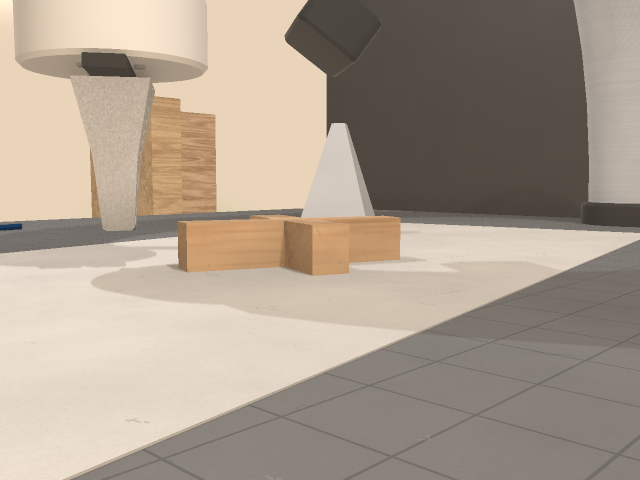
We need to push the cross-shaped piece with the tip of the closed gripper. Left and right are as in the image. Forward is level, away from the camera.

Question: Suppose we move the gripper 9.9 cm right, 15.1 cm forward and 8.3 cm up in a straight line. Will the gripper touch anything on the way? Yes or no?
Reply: No
